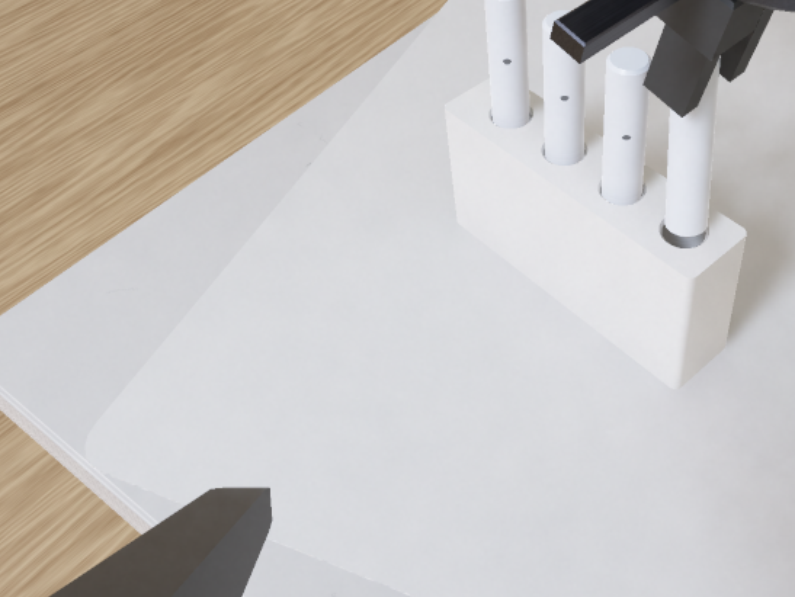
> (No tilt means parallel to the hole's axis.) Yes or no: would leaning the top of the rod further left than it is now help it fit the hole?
no
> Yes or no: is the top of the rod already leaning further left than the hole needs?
yes
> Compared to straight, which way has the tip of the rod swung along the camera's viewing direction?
Toward the camera
